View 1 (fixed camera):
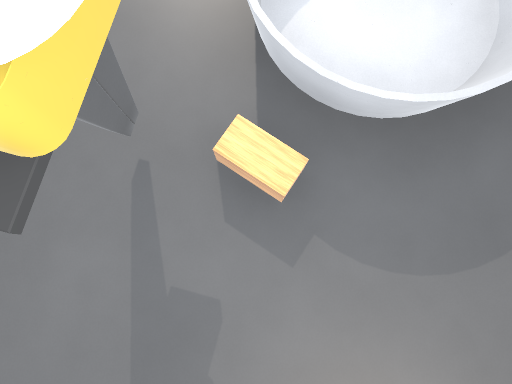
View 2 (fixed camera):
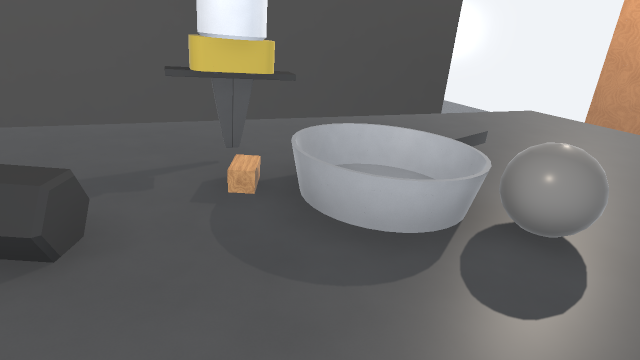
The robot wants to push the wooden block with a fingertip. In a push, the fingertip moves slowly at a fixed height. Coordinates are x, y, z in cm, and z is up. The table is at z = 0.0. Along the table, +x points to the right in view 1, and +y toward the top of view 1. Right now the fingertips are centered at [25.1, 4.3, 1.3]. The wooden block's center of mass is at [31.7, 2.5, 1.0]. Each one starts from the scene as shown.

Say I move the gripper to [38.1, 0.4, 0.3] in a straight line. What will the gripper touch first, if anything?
The wooden block

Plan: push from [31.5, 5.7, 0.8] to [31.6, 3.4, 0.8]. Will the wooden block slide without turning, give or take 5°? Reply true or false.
false

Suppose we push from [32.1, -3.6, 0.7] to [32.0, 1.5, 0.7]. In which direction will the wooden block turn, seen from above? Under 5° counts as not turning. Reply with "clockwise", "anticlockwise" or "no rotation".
anticlockwise

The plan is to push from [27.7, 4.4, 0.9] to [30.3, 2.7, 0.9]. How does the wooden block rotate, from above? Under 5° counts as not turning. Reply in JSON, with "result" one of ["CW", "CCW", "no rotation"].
{"result": "CCW"}

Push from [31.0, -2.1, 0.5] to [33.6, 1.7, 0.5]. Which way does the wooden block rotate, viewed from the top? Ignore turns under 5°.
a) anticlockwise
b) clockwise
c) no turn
a
